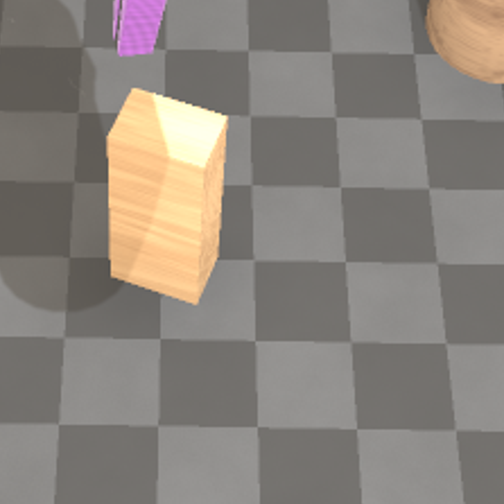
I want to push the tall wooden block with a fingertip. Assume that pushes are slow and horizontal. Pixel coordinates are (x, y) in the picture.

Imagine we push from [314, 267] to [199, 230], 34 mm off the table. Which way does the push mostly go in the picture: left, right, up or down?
left

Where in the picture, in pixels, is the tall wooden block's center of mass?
[166, 200]

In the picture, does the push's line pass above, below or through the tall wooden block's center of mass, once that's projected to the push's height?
Through it

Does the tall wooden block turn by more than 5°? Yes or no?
No
